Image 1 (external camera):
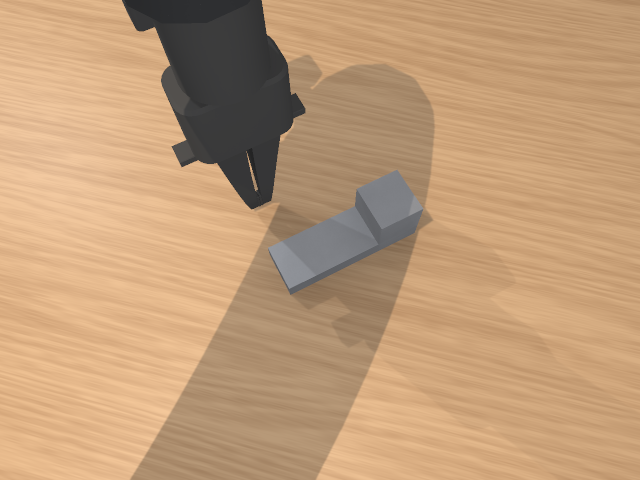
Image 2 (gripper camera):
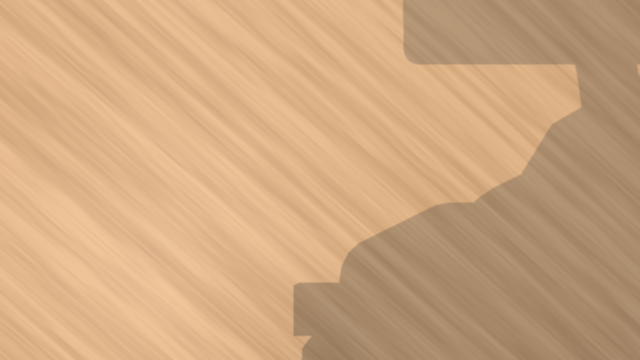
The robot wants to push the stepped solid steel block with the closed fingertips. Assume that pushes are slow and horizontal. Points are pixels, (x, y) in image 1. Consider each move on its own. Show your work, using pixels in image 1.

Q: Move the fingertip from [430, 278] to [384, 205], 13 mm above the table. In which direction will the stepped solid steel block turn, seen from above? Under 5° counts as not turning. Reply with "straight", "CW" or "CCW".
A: Center of mass: [359, 228]
Looking along the push, its line passes 29 mm right of the center of mass.
Pushing on the right turns it counterclockwise.
Answer: CCW

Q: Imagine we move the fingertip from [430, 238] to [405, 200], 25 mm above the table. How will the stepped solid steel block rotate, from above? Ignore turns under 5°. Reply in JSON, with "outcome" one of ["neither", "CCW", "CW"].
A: Center of mass: [359, 228]
Looking along the push, its line passes 43 mm right of the center of mass.
Pushing on the right turns it counterclockwise.
Answer: {"outcome": "CCW"}

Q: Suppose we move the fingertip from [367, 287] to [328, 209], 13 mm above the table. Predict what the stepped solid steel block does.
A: Center of mass: [359, 228]
Looking along the push, its line passes 15 mm left of the center of mass.
Pushing on the left turns it clockwise.
Answer: It slides, and turns clockwise by about 40° (seen from above).

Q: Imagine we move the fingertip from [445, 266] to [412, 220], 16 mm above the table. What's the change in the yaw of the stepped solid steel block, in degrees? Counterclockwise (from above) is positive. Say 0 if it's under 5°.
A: Center of mass: [359, 228]
Looking along the push, its line passes 41 mm right of the center of mass.
Pushing on the right turns it counterclockwise.
Answer: 7

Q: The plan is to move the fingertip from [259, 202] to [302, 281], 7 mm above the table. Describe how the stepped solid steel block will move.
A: Center of mass: [359, 228]
Looking along the push, its line passes 61 mm right of the center of mass.
Pushing on the right turns it counterclockwise.
Answer: It slides, and turns counterclockwise by about 30° (seen from above).
